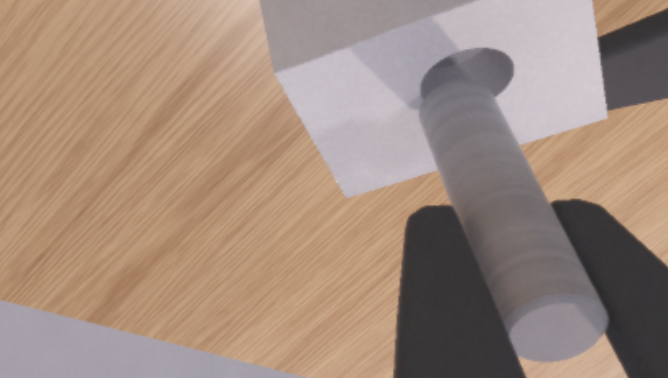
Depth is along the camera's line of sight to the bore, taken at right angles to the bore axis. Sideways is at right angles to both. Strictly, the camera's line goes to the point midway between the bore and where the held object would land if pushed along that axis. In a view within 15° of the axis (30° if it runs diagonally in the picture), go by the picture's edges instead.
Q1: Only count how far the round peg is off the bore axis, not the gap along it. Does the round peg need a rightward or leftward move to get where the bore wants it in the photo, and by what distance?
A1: Rightward, 3 mm

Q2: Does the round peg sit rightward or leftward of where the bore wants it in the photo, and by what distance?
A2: Leftward, 3 mm

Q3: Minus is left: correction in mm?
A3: 3 mm

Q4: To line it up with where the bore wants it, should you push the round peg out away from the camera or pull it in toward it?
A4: Pull in

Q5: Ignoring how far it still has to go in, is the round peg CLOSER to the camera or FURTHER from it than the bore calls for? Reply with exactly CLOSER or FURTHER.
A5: FURTHER

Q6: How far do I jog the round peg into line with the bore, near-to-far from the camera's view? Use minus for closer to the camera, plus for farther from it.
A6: -3 mm

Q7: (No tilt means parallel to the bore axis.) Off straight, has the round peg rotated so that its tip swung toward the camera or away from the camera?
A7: Away from the camera
